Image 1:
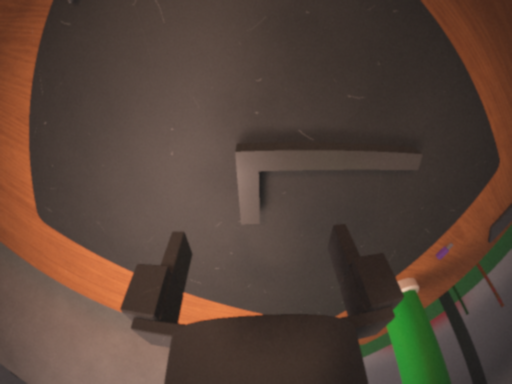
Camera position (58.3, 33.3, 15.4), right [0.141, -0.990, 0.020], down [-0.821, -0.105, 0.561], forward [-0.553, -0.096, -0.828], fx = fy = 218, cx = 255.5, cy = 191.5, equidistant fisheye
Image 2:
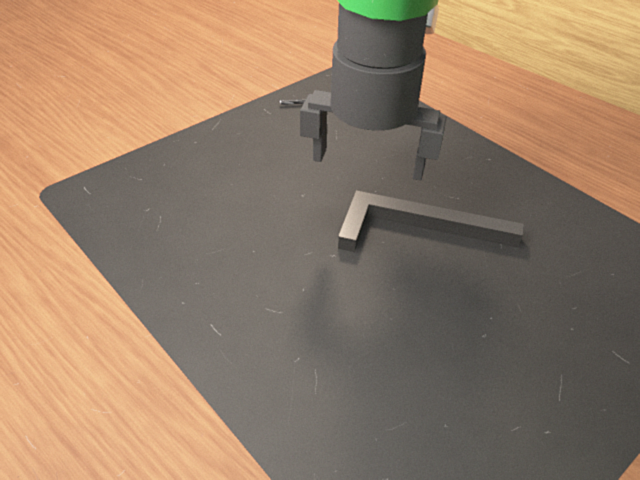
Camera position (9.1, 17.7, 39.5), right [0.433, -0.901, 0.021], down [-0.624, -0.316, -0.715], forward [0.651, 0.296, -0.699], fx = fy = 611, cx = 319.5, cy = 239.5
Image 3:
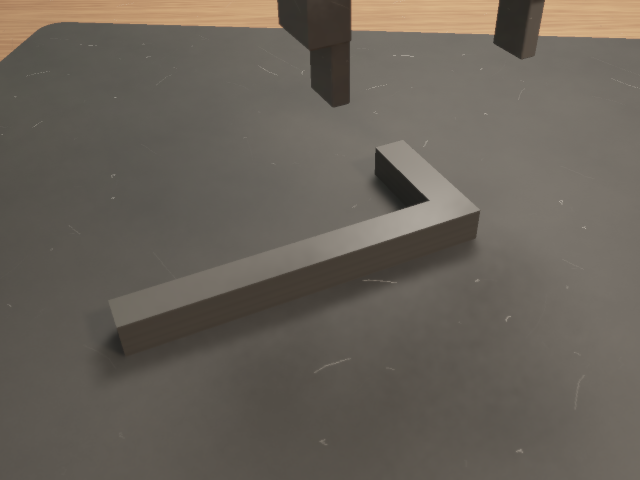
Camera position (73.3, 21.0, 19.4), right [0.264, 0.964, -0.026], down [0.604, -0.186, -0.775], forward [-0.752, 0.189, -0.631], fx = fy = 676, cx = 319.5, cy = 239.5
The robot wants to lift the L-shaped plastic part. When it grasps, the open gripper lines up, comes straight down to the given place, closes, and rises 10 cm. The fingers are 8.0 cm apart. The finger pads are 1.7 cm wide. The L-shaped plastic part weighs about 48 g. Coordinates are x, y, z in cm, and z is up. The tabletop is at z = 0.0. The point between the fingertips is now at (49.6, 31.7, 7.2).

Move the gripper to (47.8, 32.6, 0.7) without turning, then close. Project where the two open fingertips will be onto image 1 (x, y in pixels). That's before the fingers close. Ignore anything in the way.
(195, 199) and (290, 195)

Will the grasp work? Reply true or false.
true
